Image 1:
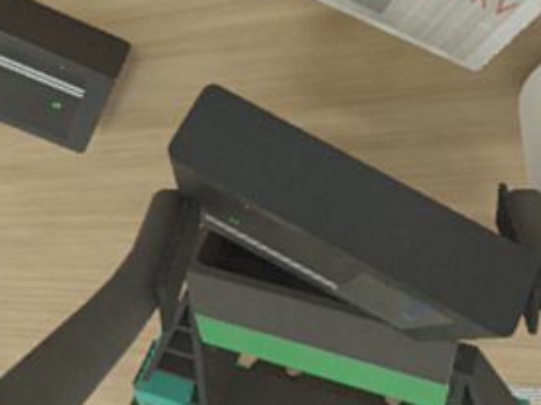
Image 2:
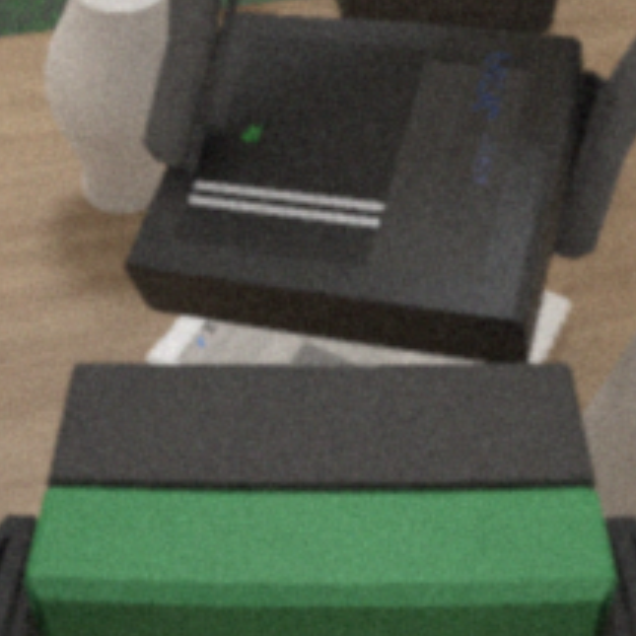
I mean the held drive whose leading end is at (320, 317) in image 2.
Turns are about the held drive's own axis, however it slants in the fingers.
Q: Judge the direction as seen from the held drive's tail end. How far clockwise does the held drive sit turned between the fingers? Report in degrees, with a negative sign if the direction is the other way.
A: 26.7
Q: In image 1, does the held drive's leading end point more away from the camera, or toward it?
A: Away
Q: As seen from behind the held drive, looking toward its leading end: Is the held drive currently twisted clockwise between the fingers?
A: Yes
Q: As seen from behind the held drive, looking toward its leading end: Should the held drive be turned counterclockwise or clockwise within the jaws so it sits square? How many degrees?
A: 26.7° counterclockwise
